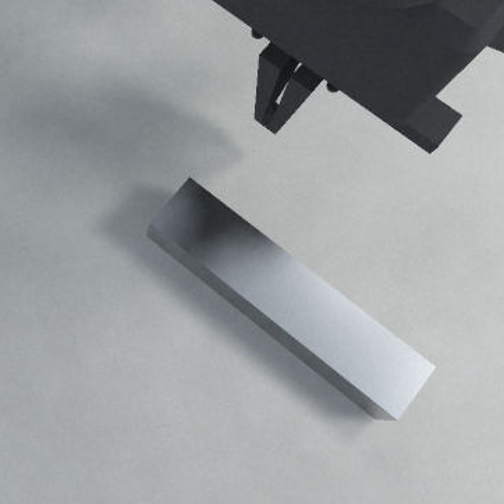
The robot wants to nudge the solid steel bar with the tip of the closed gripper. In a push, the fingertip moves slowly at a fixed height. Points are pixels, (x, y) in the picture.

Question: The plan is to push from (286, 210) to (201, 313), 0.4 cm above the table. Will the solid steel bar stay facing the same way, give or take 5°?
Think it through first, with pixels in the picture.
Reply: In the picture, it goes mostly down.
The center of mass is at (281, 297). Projected to the push's height, it's at (277, 299).
The push's line passes left of the center of mass.
Pushing down, left of the center of mass, turns it counterclockwise.
Answer: No
